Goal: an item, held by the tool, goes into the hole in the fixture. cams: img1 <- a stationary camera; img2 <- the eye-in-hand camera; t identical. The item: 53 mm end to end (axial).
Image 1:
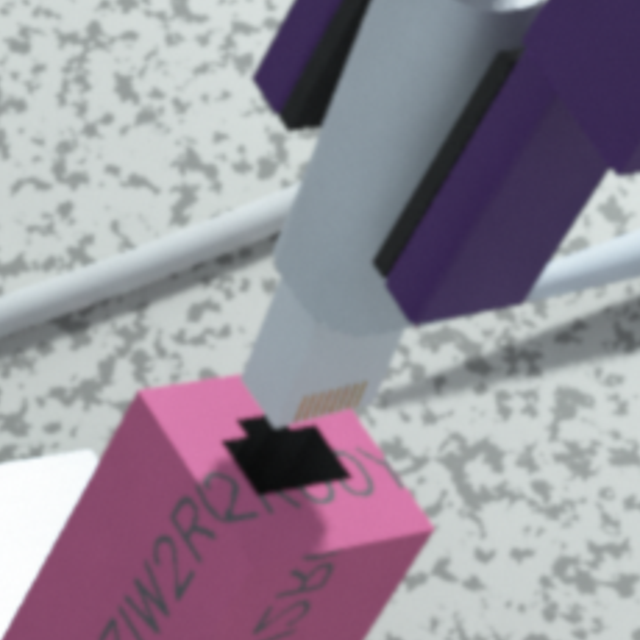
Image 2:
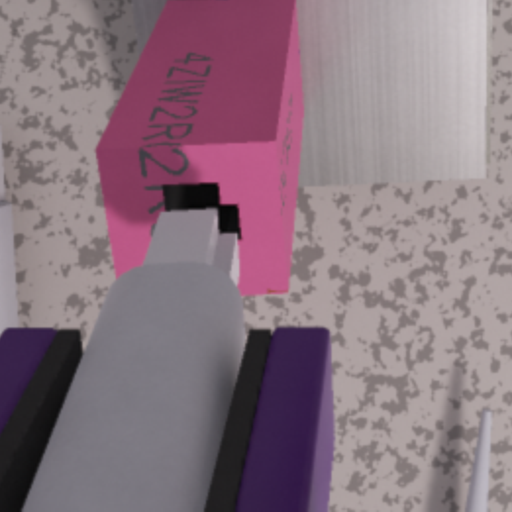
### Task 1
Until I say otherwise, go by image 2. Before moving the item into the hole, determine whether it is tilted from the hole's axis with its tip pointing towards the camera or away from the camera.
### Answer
Away
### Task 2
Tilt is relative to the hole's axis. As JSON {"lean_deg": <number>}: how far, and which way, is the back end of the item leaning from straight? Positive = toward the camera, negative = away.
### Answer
{"lean_deg": 7.5}
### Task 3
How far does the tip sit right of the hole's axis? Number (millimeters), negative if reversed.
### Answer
+1
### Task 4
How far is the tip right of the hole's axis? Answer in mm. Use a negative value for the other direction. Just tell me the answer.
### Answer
+1
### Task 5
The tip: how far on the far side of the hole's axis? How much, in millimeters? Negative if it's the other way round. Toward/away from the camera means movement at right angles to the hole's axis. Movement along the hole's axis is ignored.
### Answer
-2
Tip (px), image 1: (306, 393)
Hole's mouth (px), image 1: (287, 459)
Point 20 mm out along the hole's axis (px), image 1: (372, 316)
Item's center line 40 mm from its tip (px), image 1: (434, 83)
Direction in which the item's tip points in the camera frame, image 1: [-0.29, 0.77, 0.57]
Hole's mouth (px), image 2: (195, 224)
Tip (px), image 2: (192, 253)
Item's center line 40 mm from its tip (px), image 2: (135, 488)
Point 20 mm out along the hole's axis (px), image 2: (169, 325)
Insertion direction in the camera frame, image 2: [-0.04, -0.37, 0.93]
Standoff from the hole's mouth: 9 mm
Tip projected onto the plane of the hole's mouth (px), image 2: (202, 214)
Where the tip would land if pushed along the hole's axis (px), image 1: (270, 453)
